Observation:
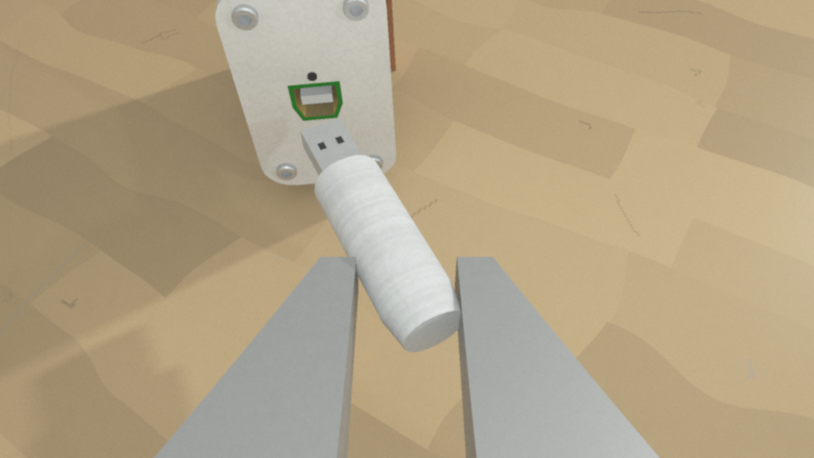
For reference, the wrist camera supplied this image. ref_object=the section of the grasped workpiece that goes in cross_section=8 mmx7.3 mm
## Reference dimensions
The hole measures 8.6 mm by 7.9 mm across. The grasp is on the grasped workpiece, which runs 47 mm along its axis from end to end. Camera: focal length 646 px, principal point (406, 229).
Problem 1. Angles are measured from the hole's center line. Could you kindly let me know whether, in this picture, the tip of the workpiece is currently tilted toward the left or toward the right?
The tip is tilted toward the left.

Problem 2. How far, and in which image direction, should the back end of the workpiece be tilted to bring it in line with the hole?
21° to the left

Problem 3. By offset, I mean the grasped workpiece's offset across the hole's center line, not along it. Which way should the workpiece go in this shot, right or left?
It should go left.

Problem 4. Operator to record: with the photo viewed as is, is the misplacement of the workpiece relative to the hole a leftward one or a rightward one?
Rightward

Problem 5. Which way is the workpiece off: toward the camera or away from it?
Toward the camera, 1 mm.

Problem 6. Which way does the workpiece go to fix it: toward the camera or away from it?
Away from the camera, 1 mm.

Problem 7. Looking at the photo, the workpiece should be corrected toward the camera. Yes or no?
No
